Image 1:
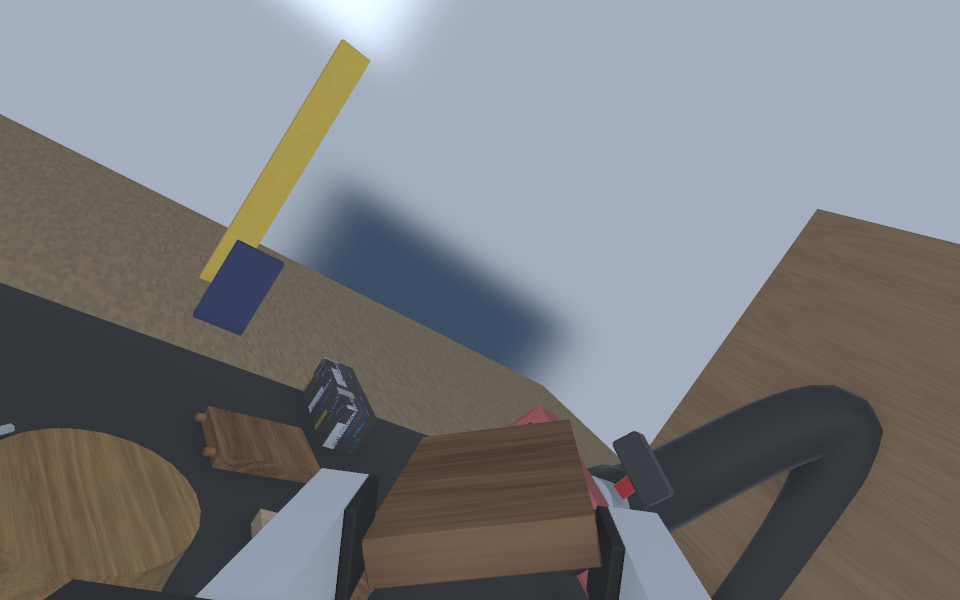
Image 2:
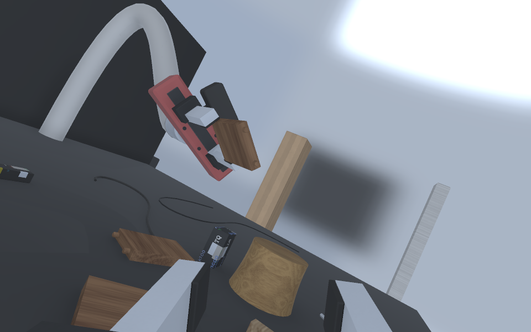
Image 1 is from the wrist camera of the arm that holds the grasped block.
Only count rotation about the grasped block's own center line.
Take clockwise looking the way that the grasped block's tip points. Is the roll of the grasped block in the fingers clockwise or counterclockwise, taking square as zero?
Counterclockwise
